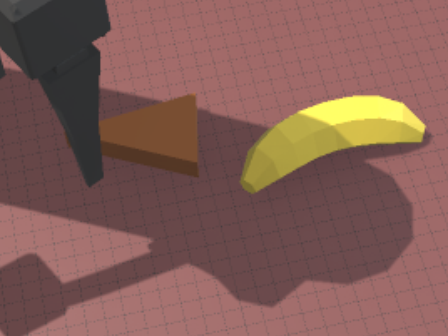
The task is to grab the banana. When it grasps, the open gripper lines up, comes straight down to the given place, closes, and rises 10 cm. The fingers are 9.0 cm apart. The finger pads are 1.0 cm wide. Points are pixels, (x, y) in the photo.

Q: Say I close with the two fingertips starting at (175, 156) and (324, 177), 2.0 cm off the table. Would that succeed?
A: No.
